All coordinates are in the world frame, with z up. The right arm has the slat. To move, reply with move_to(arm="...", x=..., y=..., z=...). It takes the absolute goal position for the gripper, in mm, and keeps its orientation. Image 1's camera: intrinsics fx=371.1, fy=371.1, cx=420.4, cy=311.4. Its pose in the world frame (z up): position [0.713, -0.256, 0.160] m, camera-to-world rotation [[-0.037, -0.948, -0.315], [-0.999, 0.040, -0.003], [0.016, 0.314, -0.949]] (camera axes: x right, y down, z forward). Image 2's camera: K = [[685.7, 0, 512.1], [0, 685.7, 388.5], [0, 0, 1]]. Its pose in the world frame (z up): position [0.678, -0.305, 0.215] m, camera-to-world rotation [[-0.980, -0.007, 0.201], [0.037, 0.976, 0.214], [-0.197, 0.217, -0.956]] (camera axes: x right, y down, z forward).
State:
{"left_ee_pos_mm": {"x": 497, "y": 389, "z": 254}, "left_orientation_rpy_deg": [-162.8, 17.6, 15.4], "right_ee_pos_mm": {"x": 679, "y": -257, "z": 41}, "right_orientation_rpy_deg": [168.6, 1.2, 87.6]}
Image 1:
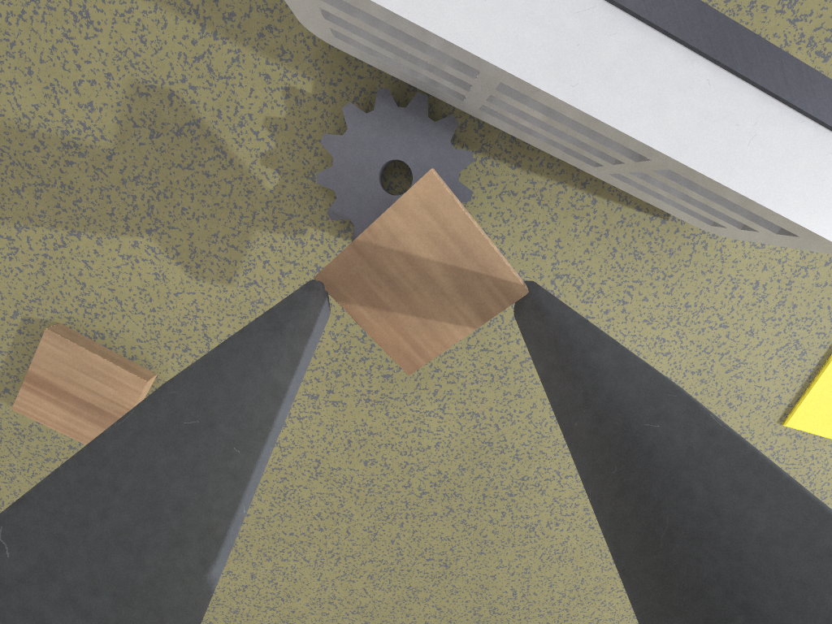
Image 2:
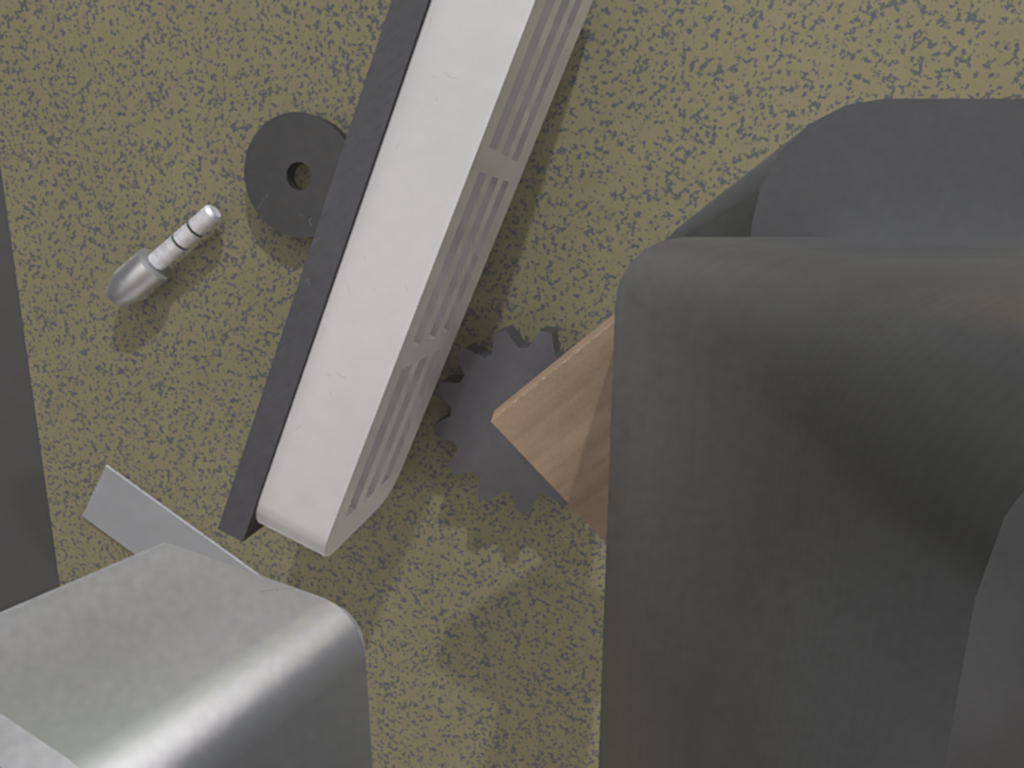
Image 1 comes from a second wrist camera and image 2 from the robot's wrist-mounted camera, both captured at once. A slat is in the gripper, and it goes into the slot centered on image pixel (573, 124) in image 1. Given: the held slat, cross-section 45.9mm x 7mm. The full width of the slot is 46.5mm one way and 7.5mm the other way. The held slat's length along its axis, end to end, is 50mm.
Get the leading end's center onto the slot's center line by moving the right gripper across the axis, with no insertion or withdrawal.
move_to(arm="right", x=675, y=-266, z=40)
